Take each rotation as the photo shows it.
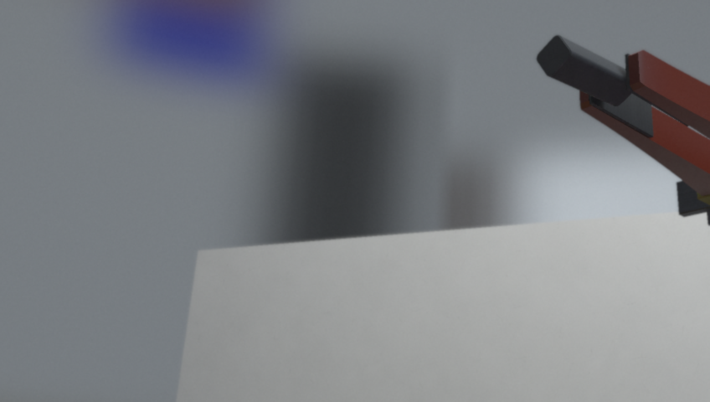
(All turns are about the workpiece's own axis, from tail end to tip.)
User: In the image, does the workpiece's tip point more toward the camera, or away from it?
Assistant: toward
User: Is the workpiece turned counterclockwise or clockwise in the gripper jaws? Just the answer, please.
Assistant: counterclockwise
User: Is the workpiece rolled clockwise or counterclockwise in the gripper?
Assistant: counterclockwise
